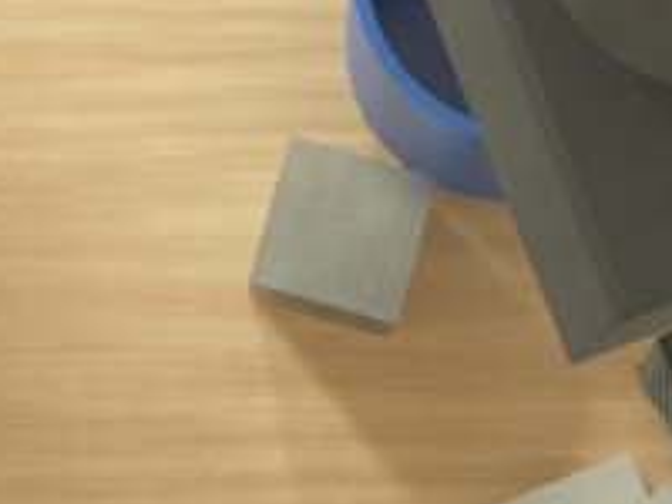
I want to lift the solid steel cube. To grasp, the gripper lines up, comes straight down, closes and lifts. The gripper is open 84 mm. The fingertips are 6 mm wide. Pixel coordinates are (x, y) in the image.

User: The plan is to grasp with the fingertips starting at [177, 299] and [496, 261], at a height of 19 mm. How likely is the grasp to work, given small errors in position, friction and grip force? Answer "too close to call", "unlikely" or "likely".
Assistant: too close to call
